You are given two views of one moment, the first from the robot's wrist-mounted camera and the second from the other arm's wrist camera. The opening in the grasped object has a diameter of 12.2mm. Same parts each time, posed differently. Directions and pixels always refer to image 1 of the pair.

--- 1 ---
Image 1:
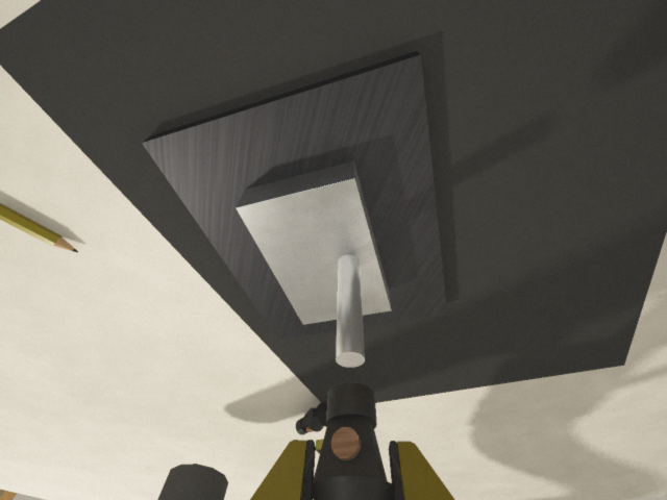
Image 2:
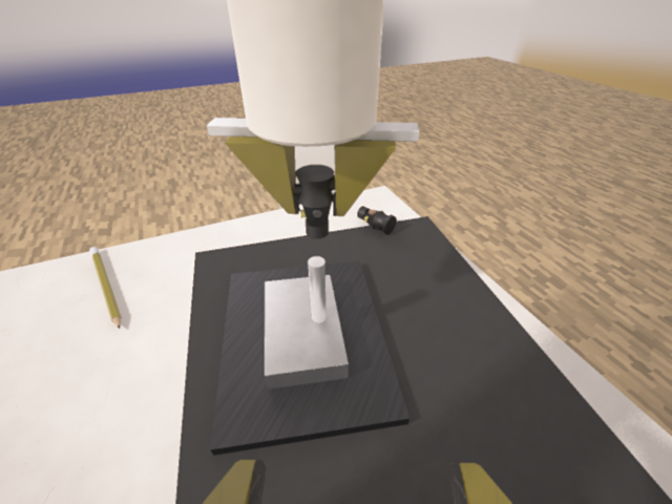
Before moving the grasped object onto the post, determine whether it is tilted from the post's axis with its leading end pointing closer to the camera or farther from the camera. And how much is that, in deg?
0°
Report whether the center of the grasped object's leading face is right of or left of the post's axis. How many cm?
0.02 cm right
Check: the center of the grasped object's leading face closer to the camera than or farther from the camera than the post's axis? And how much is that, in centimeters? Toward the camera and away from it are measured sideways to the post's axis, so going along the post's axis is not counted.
0.92 cm closer
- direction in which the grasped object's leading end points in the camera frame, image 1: [0.03, -0.65, 0.76]

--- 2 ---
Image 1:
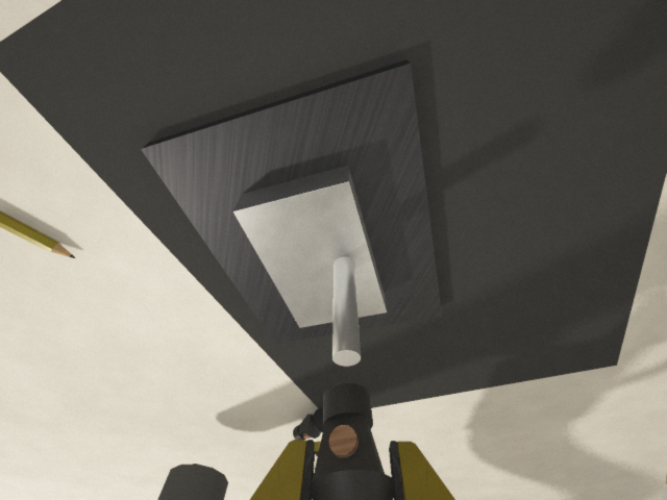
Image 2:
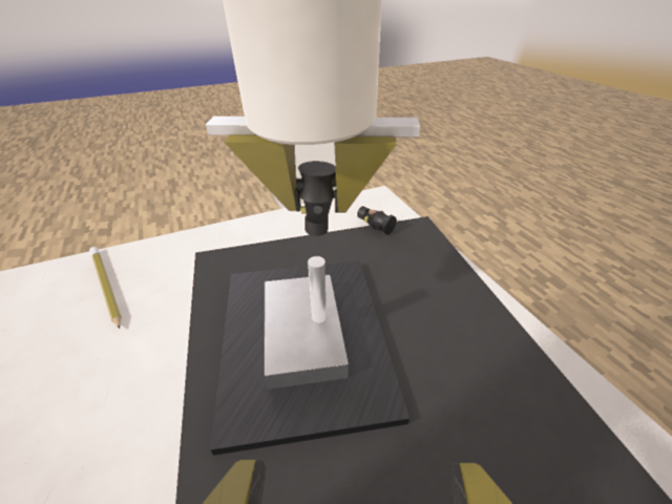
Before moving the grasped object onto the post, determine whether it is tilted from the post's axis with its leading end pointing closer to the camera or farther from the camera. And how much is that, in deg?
3° farther
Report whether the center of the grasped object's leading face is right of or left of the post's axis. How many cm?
0.04 cm left
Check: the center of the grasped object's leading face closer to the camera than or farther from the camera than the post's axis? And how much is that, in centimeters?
0.91 cm closer
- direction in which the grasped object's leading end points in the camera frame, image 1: [-0.03, -0.58, 0.81]

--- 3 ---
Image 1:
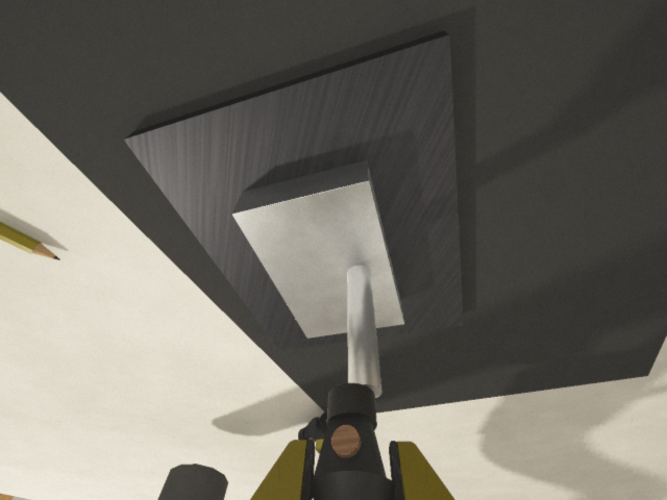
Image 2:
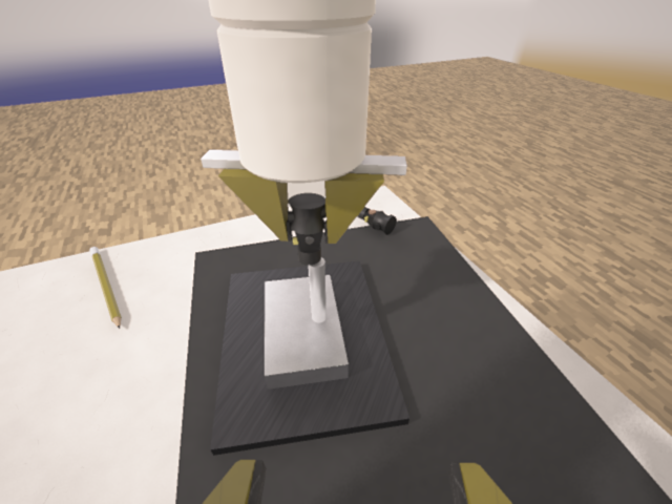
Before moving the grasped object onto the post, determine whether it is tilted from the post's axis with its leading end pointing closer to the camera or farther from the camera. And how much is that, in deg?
5° farther
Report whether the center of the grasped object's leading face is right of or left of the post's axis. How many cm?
0.45 cm left
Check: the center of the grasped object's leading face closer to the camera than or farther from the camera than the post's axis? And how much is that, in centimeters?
0.11 cm closer
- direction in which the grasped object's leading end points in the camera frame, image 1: [0.03, -0.59, 0.80]
